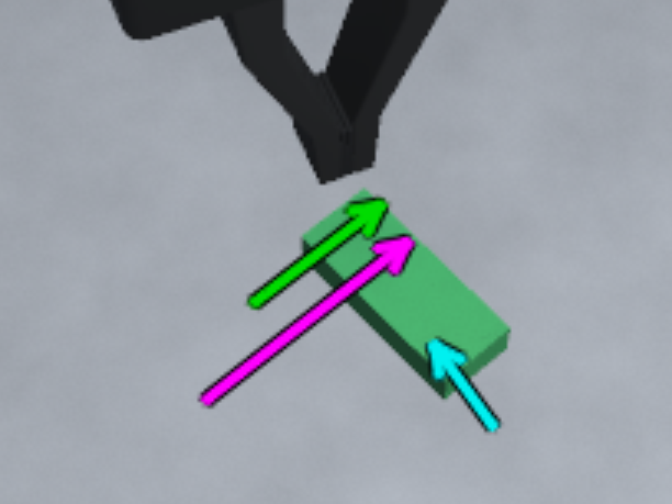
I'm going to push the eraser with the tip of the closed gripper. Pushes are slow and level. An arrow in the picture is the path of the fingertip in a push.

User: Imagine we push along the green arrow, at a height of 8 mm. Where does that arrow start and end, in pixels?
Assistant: From [254, 302] to [380, 205]

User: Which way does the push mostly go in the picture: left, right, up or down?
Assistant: right

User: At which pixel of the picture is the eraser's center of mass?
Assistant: [404, 292]

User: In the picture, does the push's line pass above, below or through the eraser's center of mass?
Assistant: Above it

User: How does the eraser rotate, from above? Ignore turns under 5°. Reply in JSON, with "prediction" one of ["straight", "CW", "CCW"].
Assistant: {"prediction": "CW"}
